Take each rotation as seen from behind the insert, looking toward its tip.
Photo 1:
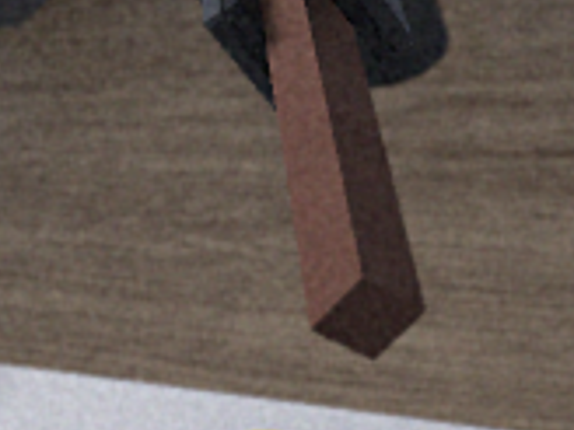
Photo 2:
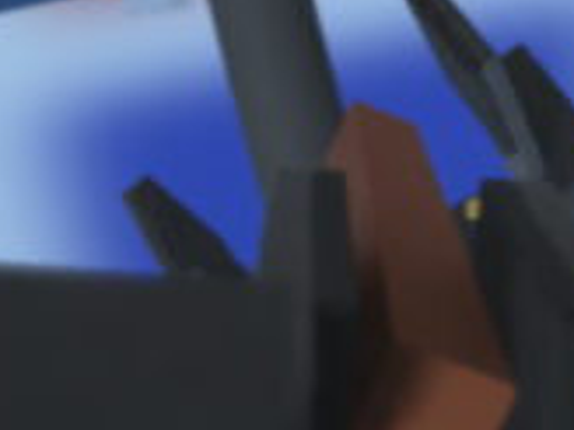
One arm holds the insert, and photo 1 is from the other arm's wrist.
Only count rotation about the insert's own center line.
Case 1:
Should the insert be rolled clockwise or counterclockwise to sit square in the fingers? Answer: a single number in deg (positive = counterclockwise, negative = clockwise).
20
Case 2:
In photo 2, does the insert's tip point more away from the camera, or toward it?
Away
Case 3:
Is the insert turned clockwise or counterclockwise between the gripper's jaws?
Clockwise
